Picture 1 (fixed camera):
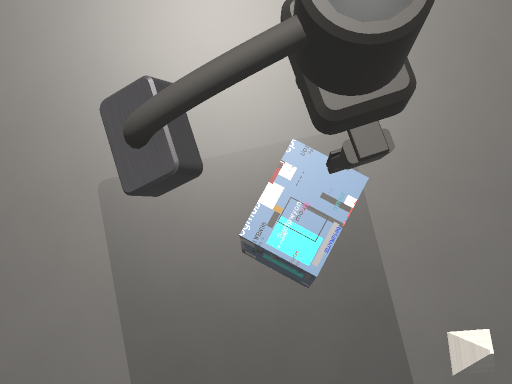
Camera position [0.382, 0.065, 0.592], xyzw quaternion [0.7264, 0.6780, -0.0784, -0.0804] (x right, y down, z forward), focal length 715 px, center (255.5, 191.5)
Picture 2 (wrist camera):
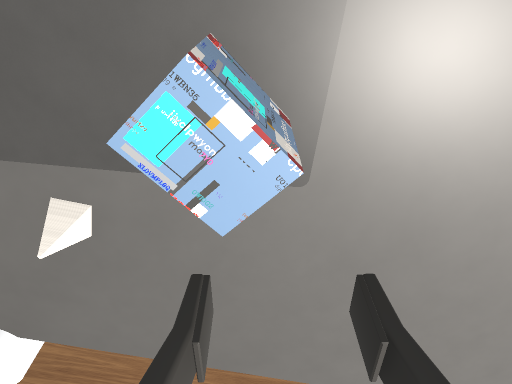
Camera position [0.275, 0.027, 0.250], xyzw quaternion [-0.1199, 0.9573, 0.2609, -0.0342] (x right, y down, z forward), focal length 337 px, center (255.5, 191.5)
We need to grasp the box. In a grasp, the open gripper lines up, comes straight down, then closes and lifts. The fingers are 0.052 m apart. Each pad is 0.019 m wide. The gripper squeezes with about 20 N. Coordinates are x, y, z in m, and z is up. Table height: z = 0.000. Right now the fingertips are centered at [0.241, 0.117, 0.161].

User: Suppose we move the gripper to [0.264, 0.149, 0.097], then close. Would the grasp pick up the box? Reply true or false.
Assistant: false

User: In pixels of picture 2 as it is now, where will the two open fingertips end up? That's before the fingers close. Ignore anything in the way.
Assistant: [175, 238] and [266, 238]
